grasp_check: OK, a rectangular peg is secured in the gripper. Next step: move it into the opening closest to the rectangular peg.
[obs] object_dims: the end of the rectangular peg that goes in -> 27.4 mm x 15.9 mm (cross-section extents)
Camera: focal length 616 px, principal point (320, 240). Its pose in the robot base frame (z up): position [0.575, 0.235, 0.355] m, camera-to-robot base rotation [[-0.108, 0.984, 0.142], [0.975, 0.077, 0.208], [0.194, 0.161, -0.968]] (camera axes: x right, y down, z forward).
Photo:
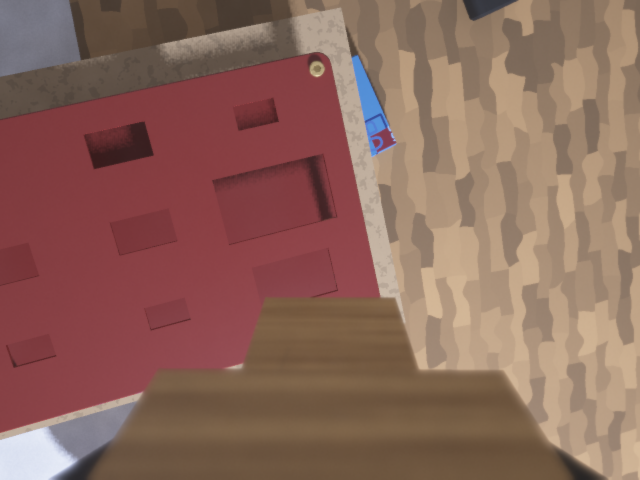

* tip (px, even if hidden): (330, 330)
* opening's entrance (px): (295, 279)
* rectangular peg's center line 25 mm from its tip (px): (330, 382)
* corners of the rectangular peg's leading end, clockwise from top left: (271, 300), (388, 301), (387, 360), (272, 359)
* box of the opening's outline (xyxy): [251, 247, 338, 311]
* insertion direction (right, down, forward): [-0.19, -0.16, 0.97]
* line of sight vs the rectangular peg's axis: 21°
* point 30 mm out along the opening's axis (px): (310, 301)
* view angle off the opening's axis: 16°
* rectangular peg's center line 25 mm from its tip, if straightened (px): (359, 373)
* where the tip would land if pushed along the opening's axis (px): (279, 257)
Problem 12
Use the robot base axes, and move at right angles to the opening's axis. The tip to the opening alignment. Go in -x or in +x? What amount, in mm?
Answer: 7.6 mm +x
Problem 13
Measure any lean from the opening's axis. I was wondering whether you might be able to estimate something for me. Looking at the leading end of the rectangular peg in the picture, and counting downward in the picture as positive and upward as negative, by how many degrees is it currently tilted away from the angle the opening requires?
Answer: -3°
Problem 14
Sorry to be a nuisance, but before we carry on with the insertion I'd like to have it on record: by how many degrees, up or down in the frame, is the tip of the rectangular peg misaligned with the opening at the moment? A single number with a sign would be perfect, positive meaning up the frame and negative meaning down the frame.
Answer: +3°
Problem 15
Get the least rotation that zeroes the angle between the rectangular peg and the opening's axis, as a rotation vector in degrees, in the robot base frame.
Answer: [-12, -5, 0]
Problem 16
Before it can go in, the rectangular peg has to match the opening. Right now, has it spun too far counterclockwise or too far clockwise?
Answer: clockwise
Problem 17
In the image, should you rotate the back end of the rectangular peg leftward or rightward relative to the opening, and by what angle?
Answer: Rightward, 12°
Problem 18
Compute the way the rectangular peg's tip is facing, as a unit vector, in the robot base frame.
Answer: [-0.08, 0.20, -0.98]
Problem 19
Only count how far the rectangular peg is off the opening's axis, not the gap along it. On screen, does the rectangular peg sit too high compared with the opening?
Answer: Yes
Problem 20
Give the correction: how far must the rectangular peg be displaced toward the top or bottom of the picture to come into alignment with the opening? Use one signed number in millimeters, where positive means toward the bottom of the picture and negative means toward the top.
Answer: +8.3 mm
